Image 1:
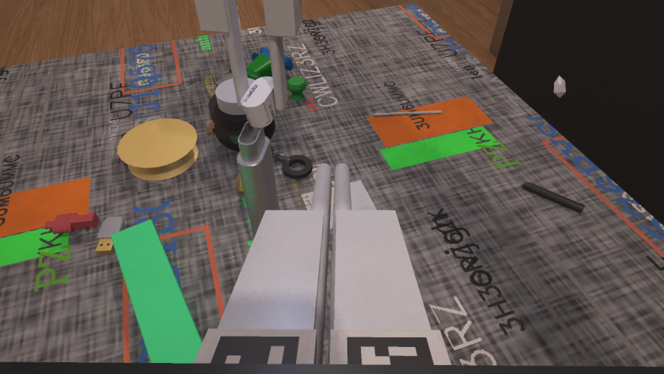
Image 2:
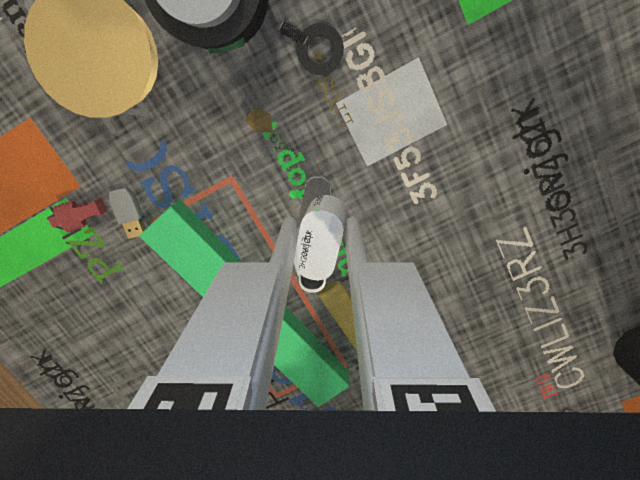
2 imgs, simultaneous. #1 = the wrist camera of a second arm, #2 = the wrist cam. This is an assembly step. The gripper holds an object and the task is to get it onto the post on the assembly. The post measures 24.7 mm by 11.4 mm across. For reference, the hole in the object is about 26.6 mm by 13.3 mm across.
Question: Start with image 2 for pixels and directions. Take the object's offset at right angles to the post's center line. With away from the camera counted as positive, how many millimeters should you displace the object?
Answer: 18 mm
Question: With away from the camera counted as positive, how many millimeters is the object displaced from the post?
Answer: -18 mm
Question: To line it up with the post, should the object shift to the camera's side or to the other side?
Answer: the other side
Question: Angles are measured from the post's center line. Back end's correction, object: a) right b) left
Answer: a
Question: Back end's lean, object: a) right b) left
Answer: b
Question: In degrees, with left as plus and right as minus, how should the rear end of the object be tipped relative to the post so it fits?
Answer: -8°
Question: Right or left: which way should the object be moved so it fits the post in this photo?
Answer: left
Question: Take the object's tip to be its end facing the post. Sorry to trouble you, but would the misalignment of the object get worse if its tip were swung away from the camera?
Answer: No
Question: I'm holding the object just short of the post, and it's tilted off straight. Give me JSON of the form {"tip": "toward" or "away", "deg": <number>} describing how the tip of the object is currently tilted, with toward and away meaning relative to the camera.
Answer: {"tip": "toward", "deg": 6}
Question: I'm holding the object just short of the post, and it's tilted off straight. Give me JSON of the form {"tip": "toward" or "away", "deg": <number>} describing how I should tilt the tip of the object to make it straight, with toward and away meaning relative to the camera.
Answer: {"tip": "away", "deg": 6}
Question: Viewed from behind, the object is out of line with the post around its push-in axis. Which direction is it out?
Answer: Clockwise
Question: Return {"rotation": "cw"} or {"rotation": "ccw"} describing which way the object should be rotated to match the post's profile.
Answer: {"rotation": "ccw"}
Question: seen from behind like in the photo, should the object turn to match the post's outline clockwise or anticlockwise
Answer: anticlockwise
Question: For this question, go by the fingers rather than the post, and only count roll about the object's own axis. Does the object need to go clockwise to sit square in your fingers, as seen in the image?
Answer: No
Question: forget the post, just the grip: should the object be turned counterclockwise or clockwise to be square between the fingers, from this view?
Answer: counterclockwise
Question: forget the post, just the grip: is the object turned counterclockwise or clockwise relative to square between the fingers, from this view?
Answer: clockwise
